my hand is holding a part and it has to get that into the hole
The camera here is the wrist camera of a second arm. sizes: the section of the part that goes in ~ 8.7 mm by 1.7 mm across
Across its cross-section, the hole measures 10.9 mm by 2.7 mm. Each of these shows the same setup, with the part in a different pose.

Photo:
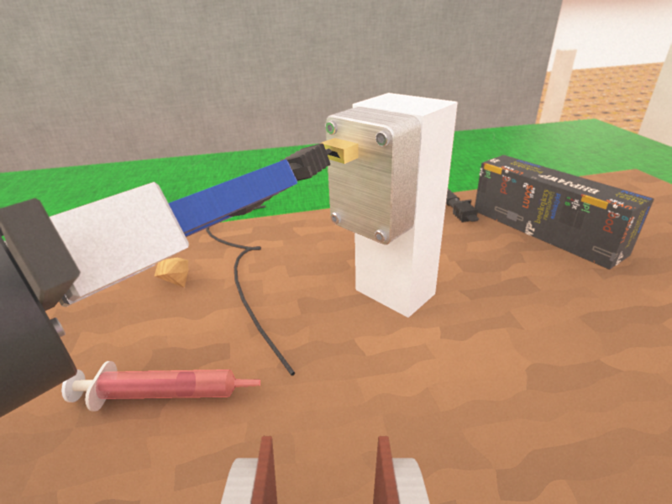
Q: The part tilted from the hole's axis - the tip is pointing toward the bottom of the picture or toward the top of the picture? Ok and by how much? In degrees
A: up, 6.2°
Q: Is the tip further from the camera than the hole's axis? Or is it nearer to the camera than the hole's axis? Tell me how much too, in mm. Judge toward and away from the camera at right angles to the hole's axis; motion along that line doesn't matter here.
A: further, 1.8 mm
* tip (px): (325, 150)
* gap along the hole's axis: 1.7 mm

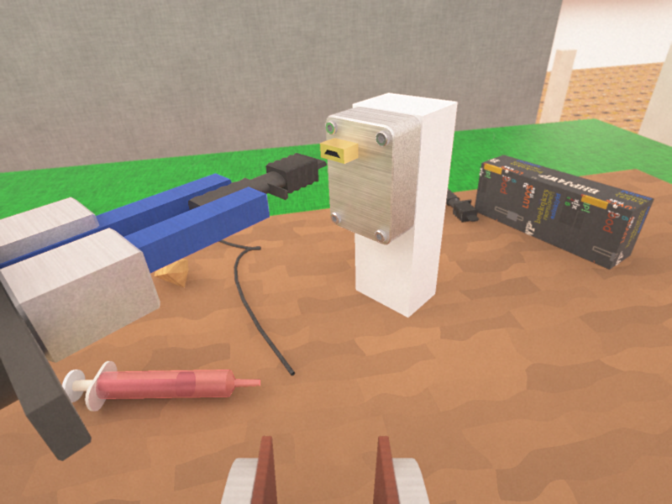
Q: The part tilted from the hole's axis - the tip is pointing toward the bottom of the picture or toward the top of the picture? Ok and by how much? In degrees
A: 0.0°
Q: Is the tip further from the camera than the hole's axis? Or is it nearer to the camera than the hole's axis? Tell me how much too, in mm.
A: nearer, 3.5 mm
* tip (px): (321, 161)
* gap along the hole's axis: 10.9 mm

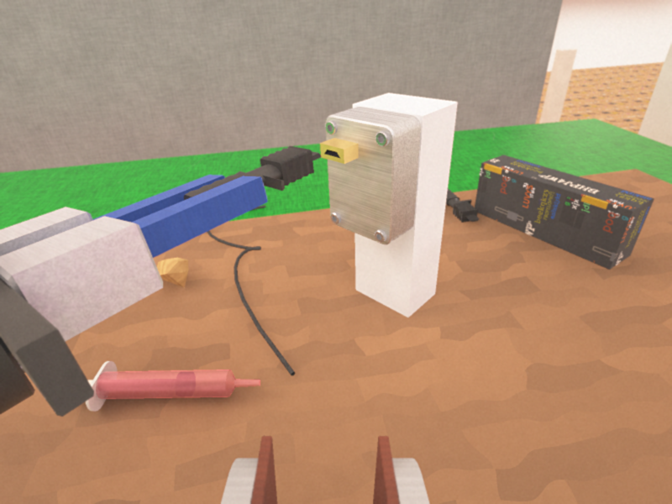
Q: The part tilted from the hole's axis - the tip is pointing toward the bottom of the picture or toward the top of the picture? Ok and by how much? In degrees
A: up, 1.5°
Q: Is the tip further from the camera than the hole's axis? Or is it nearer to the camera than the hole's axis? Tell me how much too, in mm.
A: nearer, 2.6 mm
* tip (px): (315, 153)
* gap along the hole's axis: 11.8 mm

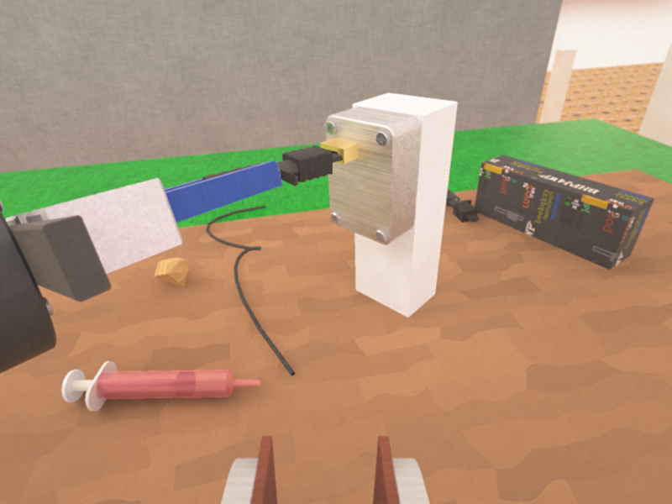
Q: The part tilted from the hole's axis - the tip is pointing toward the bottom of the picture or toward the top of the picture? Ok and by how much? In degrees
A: down, 6.2°
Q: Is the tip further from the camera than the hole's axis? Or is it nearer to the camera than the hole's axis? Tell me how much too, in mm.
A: nearer, 5.0 mm
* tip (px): (338, 155)
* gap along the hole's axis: 1.6 mm

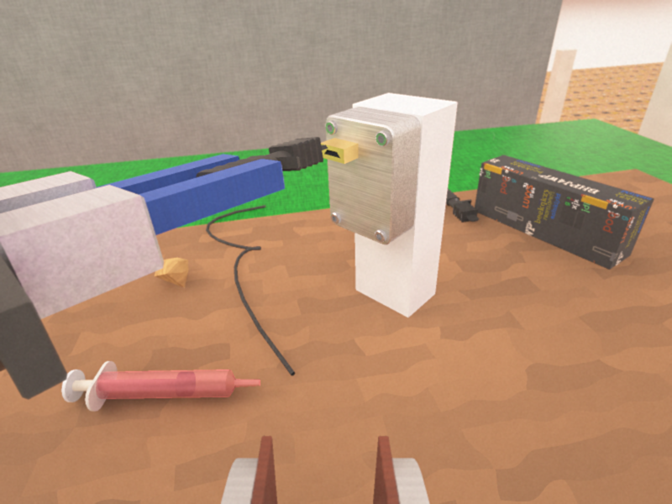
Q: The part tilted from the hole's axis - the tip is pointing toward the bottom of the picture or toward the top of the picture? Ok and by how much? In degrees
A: down, 1.5°
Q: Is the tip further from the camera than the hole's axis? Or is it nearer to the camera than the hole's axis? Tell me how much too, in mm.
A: nearer, 5.9 mm
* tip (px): (321, 146)
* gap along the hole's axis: 10.0 mm

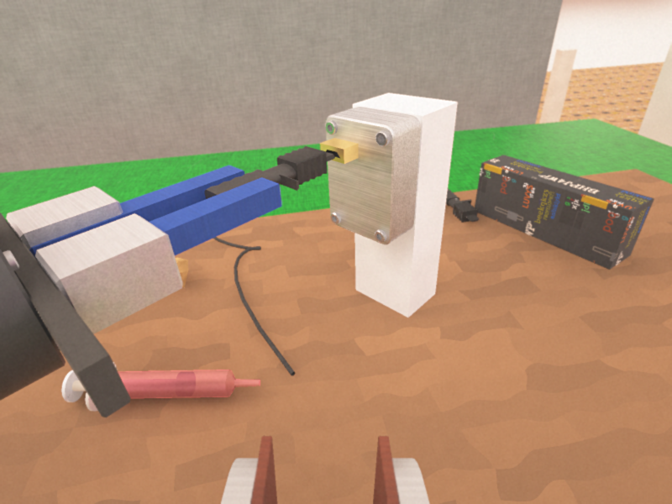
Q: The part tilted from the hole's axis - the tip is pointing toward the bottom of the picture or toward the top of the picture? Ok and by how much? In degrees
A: 0.0°
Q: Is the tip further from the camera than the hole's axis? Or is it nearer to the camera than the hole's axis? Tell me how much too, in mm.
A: 0.0 mm
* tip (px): (329, 154)
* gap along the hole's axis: 1.8 mm

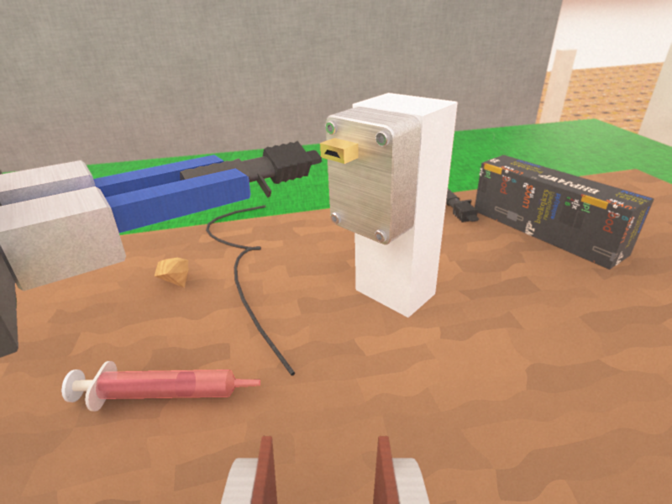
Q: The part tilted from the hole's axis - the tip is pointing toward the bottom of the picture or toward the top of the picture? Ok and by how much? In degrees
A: down, 7.0°
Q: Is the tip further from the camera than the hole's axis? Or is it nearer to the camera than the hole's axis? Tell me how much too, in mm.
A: further, 3.1 mm
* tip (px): (318, 154)
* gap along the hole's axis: 5.5 mm

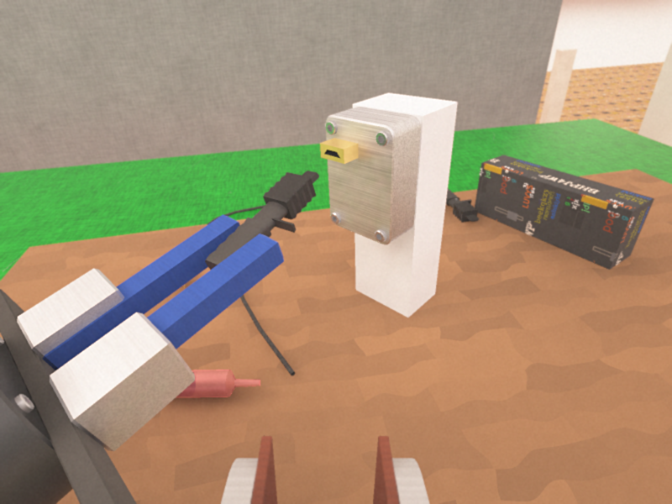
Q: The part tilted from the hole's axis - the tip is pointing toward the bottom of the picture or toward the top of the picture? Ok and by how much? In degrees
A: up, 17.5°
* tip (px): (312, 172)
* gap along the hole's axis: 15.2 mm
